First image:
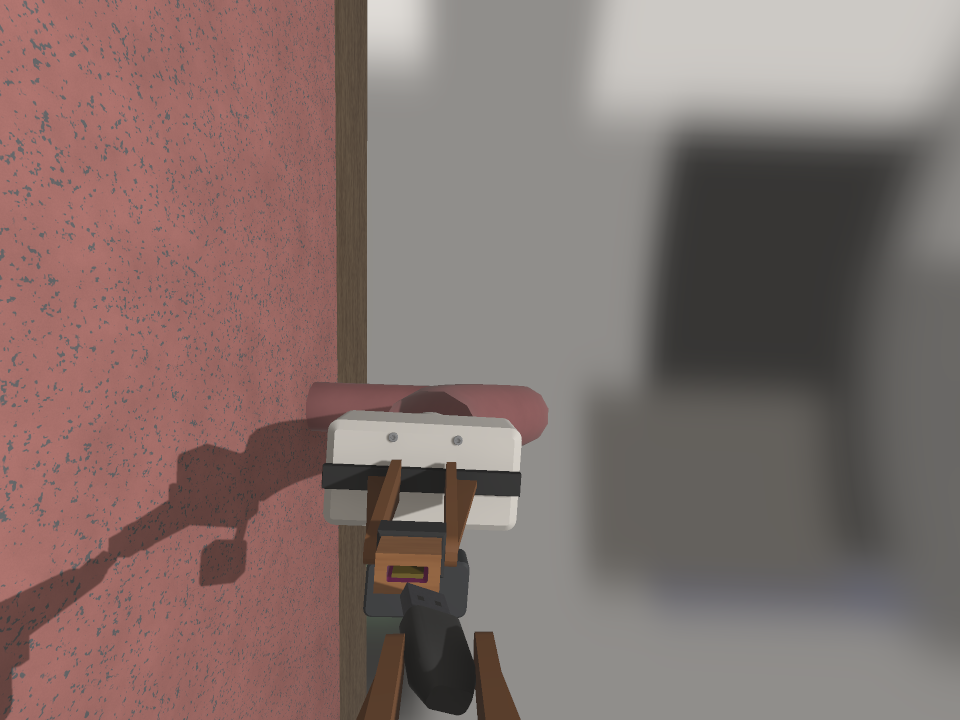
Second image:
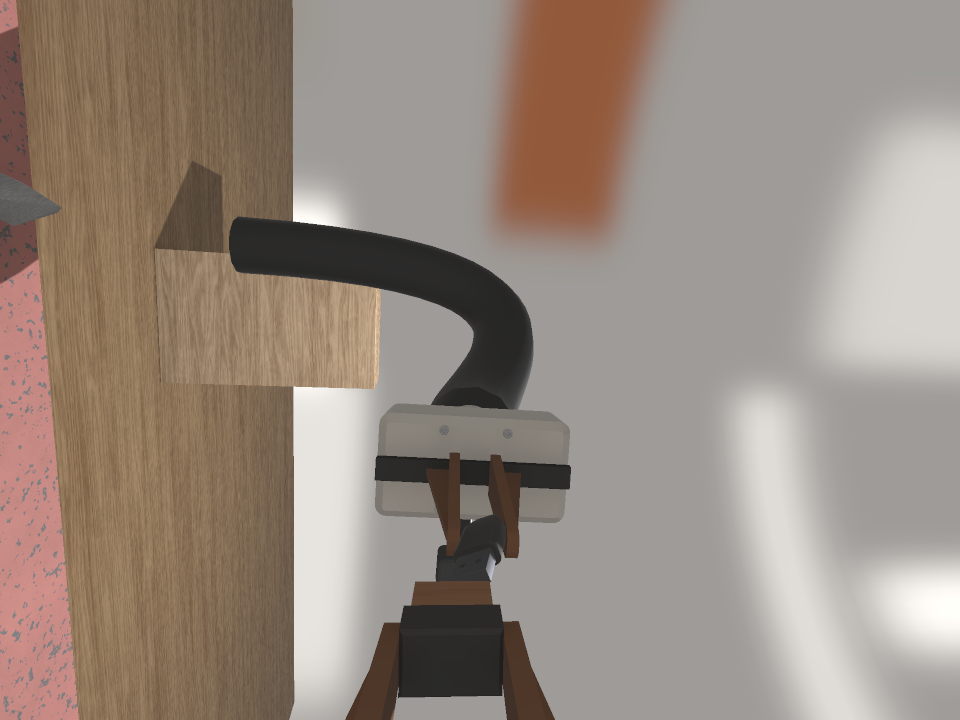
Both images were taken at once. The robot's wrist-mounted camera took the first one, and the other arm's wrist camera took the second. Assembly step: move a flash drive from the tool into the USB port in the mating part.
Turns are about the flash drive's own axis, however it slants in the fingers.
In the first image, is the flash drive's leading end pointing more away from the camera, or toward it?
away

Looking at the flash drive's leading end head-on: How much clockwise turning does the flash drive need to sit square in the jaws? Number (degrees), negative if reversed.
+27

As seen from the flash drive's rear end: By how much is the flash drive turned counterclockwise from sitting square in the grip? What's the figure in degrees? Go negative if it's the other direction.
-27

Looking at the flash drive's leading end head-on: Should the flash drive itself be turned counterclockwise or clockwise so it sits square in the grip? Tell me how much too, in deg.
clockwise, 27 degrees
